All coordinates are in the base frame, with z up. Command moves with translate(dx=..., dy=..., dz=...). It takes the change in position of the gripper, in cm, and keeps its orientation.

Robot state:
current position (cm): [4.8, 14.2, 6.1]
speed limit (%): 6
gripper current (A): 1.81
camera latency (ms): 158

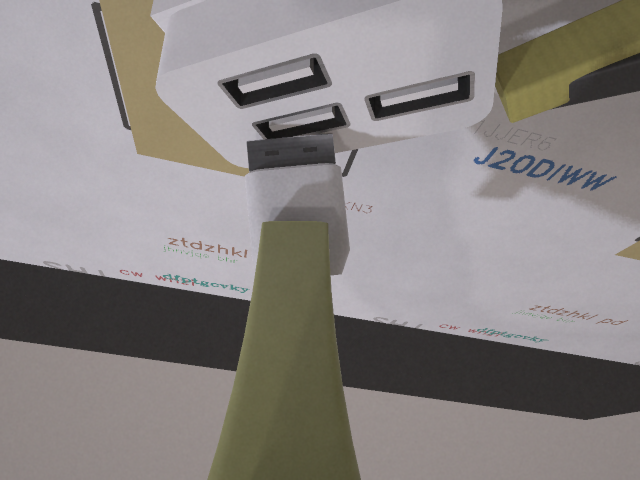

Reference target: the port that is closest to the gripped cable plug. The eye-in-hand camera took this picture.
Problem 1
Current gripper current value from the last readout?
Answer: 1.81 A
